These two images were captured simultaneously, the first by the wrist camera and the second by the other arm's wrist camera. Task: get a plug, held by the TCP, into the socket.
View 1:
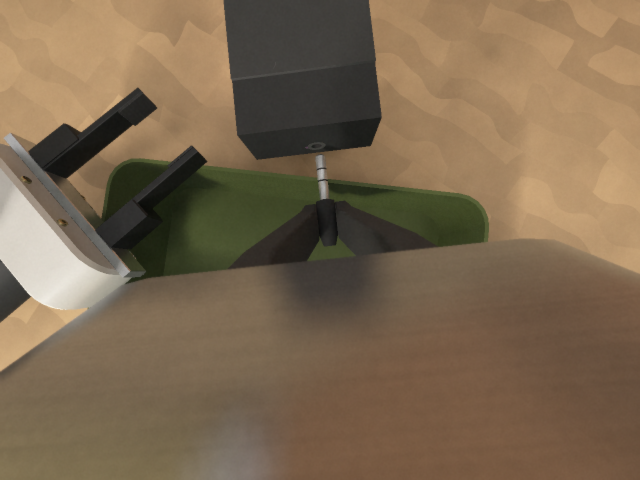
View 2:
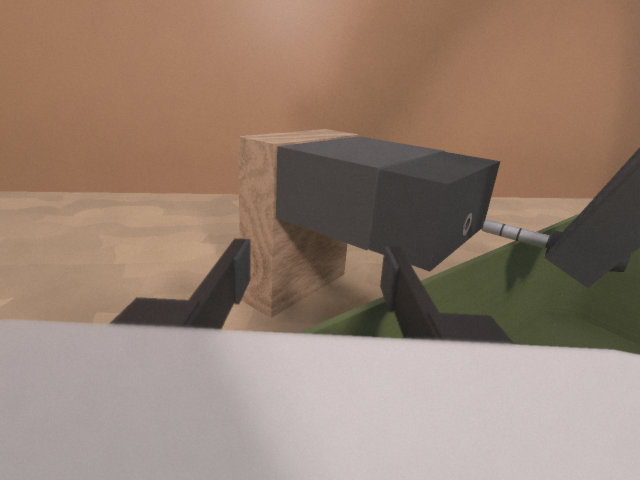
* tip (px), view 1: [320, 155]
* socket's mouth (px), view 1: [316, 146]
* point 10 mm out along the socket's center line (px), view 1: [318, 161]
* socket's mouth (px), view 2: [467, 224]
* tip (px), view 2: [482, 224]
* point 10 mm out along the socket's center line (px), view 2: [487, 229]
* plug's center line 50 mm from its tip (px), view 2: [601, 256]
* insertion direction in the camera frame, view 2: [-0.78, -0.29, 0.55]
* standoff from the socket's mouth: 6.9 mm
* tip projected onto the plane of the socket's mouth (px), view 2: [469, 221]
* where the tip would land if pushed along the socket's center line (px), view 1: [318, 145]
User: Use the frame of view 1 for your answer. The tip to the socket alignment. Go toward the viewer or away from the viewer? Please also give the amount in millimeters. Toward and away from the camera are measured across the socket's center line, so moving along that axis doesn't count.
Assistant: away, 1.3 mm
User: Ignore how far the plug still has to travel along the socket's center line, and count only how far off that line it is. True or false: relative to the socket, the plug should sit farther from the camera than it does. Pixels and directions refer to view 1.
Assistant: True
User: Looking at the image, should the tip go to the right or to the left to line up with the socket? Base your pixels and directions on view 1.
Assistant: left
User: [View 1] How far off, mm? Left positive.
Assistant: -1.7 mm
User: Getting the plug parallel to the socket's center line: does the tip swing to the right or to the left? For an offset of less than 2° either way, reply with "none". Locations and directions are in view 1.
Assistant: none
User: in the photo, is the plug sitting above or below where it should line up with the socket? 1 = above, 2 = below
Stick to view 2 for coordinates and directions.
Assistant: 1
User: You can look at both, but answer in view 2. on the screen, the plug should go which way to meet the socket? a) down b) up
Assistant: a
